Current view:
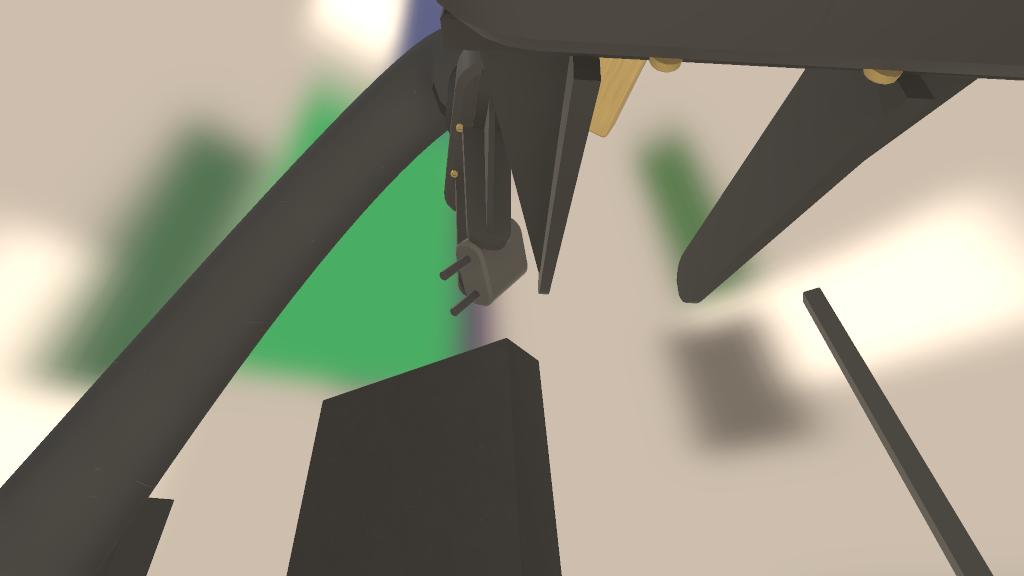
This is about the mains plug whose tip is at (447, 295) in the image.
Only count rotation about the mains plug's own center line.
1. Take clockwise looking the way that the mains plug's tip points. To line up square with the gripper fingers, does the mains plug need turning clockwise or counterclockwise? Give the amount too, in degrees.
31 degrees counterclockwise
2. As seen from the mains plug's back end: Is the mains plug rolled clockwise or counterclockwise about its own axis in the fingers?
clockwise
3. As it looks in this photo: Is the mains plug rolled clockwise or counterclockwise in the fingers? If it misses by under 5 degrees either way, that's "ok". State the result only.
counterclockwise
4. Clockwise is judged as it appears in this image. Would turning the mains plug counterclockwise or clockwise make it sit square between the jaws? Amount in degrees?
31 degrees clockwise
